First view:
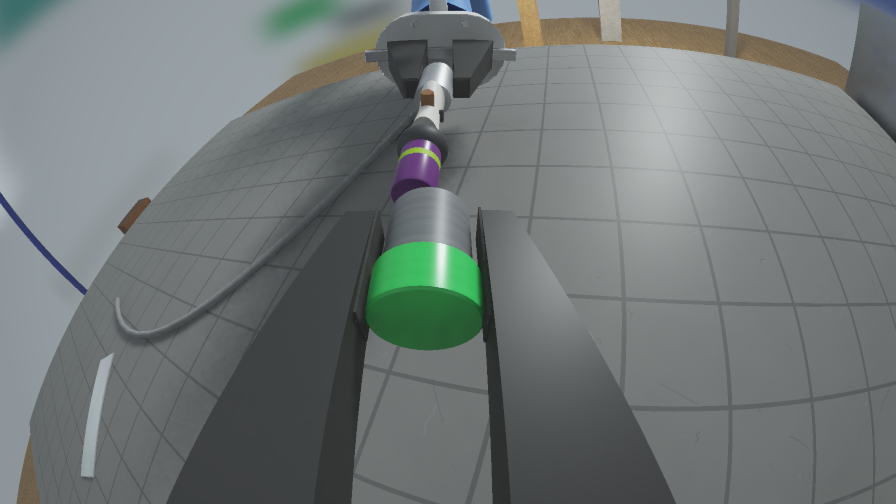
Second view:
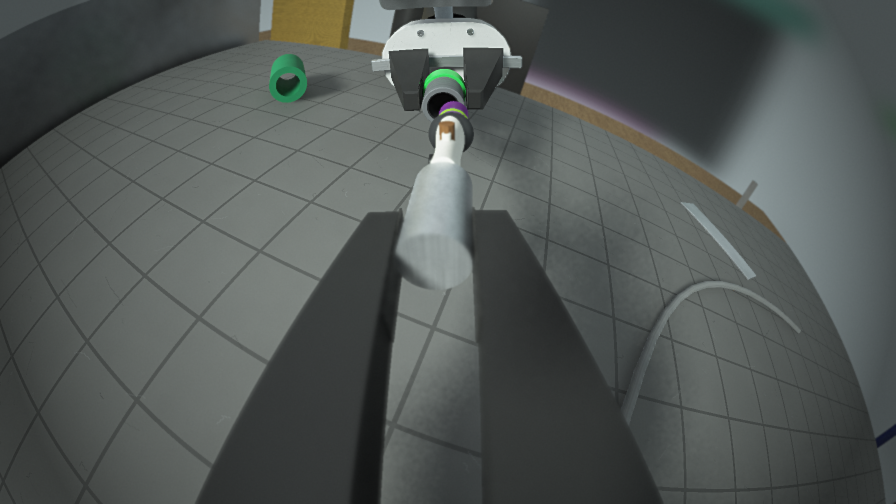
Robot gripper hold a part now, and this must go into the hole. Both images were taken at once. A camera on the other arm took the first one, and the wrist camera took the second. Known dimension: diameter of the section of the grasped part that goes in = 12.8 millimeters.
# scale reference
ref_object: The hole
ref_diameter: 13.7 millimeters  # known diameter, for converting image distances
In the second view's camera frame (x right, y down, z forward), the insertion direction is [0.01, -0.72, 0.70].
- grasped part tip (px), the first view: (413, 196)
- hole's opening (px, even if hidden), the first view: (430, 218)
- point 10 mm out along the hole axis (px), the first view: (431, 194)
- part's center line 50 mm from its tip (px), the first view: (429, 113)
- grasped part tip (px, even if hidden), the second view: (453, 114)
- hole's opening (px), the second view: (443, 107)
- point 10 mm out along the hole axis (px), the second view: (442, 115)
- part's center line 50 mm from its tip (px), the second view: (446, 165)
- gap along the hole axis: 9.3 mm
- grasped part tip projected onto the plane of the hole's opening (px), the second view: (453, 107)
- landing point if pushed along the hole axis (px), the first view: (410, 218)
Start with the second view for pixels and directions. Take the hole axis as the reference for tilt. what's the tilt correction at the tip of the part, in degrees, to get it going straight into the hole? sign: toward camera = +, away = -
+3.9°
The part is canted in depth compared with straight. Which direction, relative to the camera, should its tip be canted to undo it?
Toward the camera
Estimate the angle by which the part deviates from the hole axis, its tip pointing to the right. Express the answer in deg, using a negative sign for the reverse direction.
2.9
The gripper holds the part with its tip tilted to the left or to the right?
The tip is tilted to the right.
